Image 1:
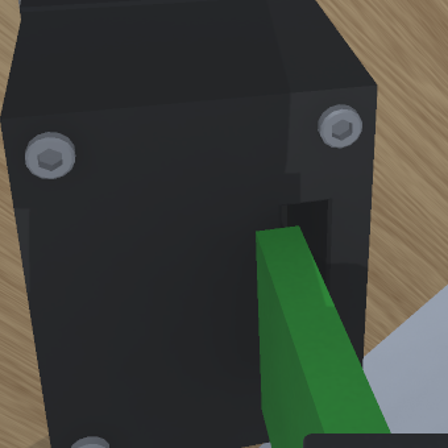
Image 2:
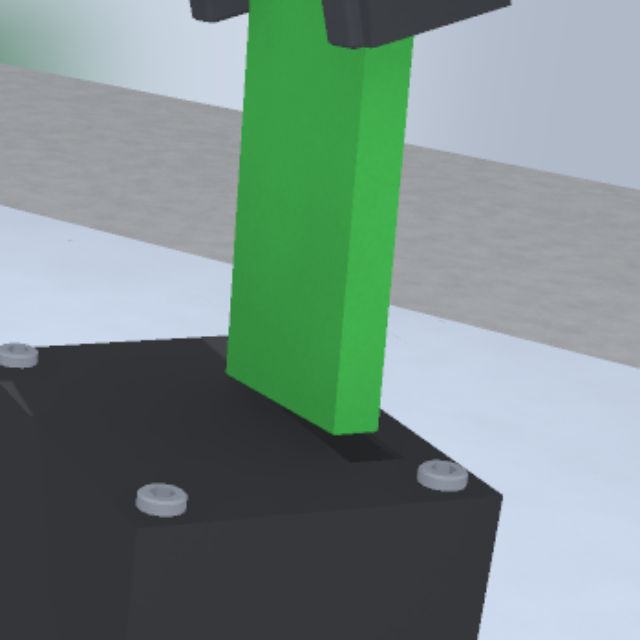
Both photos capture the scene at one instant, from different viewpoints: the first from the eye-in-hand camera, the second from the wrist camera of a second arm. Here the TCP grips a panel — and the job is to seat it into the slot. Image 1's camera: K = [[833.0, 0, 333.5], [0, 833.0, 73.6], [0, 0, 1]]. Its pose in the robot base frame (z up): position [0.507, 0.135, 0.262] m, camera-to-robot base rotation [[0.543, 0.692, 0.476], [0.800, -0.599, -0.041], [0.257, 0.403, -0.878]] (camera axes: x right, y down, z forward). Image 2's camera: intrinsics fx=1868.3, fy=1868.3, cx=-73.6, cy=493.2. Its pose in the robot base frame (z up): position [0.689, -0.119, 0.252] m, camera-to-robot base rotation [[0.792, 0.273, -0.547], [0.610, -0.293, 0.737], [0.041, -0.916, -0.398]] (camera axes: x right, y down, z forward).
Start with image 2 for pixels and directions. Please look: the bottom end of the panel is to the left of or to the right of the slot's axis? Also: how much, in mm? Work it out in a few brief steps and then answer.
Tip at [297, 401], slot at [318, 415]
Gap along the axis ≈ 3.0 mm
Pushed straight in, it lands at [295, 422]
Its miss has a component of 22.1 px left
Scale that way ≈ 7.44 px/mm
Offset = 22.1 / 7.44 = 3.0 mm
Answer: 3.0 mm left
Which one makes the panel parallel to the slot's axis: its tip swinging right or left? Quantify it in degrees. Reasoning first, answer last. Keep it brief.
Tip at [297, 401]
30 mm back along its center line: [314, 180]
If it were straight, that would be at [325, 184]
The difference has a component of 11.4 px left
At about 7.84 px/mm, that's 11.4 / 7.84 = 1.5 mm
Its back end leans asin(1.5 / 30) = 3° that way, so its tip points right
Answer: 3° left
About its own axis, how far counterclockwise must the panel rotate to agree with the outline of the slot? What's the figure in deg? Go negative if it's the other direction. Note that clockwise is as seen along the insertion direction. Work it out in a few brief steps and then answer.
Across its tip, its midline runs from [276, 403] to [318, 400]
Matched to the slot, that would run from [276, 403] to [318, 400]
So it's rolled about 0°
Answer: 0
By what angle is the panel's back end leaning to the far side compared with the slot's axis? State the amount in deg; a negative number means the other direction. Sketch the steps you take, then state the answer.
If it were straight, the panel would be seen about 70° from end-on
It's seen about 75° from end-on
Its back end leans 75 - 70 = 5° to the far side, so its tip points to the near side
Answer: 5
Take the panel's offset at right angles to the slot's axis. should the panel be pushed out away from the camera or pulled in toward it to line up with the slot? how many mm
pushed out away from the camera, 3.9 mm
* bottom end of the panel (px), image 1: [279, 320]
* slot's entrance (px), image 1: [304, 292]
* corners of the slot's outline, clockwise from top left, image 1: [282, 207], [328, 201], [324, 368], [282, 376]
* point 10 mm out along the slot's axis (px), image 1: [320, 337]
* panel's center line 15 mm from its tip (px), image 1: [301, 386]
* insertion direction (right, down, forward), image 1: [-0.26, -0.40, 0.88]
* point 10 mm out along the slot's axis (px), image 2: [327, 346]
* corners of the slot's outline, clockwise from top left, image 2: [244, 377], [288, 374], [399, 457], [352, 461]
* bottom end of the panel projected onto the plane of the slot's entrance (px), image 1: [275, 307]
